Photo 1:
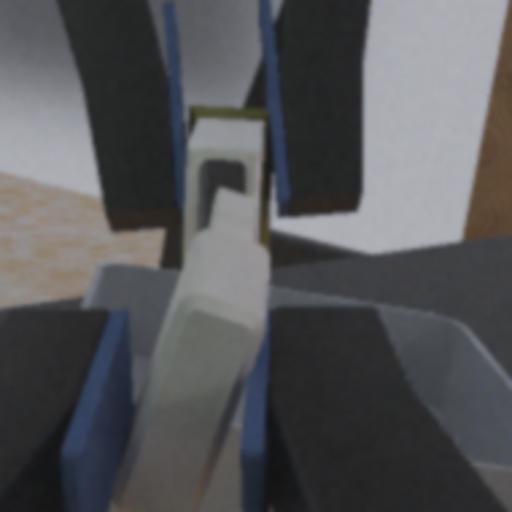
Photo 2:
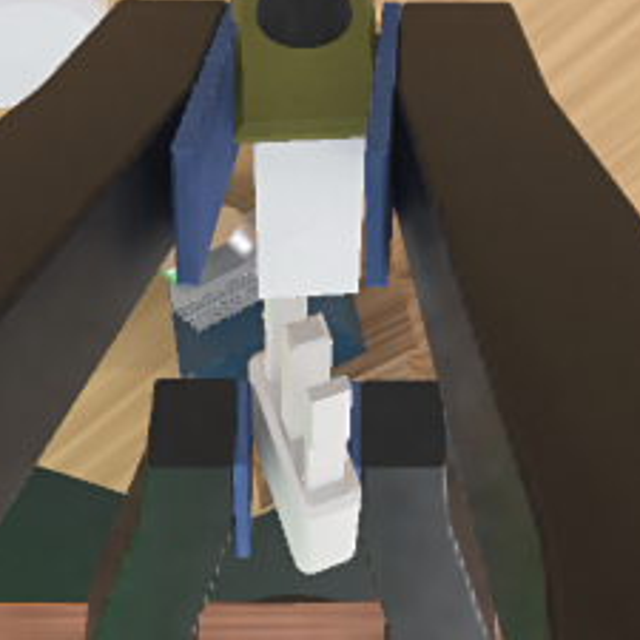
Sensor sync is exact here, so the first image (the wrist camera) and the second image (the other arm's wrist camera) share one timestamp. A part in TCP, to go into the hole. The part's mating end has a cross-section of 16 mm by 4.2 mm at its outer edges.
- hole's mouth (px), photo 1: (220, 232)
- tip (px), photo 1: (216, 255)
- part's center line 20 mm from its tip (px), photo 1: (203, 325)
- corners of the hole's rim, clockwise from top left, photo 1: (199, 158), (247, 160), (241, 306), (193, 303)
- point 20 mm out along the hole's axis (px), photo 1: (211, 274)
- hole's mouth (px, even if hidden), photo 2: (303, 201)
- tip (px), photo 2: (307, 330)
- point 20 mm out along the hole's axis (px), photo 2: (302, 321)
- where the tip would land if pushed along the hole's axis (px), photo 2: (308, 217)
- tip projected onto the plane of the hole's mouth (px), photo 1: (224, 218)
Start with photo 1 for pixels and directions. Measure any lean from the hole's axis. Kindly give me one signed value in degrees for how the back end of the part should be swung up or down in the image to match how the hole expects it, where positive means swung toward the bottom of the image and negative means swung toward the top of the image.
-5°
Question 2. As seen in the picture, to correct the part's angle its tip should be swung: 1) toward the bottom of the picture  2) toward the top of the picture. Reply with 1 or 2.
1
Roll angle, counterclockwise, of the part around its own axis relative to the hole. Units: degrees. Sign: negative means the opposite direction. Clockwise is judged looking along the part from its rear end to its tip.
-16
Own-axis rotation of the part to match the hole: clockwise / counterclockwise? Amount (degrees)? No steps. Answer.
16° counterclockwise
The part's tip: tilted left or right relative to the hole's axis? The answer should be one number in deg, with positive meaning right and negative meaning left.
1
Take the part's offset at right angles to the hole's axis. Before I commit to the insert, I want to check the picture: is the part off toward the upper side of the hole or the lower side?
It's off toward the upper side in the picture.
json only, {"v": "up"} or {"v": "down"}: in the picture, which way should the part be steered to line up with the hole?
{"v": "down"}
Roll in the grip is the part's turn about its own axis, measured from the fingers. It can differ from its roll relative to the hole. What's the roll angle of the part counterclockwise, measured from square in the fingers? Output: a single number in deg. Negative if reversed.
-21
